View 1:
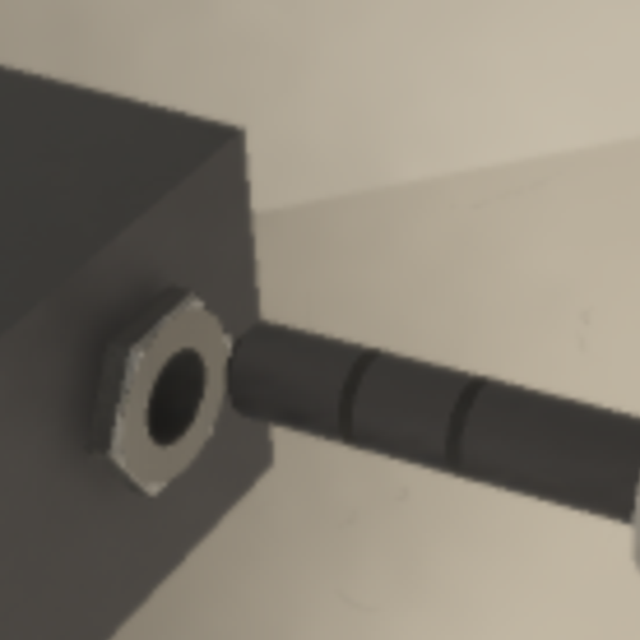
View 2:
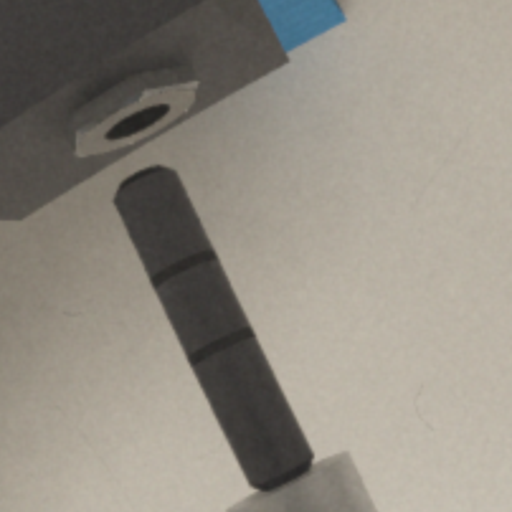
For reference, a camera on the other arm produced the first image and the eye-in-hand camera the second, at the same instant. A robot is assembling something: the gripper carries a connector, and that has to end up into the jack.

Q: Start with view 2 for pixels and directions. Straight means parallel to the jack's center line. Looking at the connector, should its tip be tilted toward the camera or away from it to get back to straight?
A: toward
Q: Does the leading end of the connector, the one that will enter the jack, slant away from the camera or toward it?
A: away
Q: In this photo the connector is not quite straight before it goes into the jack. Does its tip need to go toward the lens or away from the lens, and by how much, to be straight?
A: Toward the lens, 3°
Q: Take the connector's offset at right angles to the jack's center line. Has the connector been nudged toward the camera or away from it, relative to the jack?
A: Toward it
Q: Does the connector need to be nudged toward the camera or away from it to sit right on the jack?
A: Away from it
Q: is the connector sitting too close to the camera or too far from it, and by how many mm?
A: too close to the camera, 4.7 mm
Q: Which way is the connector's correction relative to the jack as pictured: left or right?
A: Right
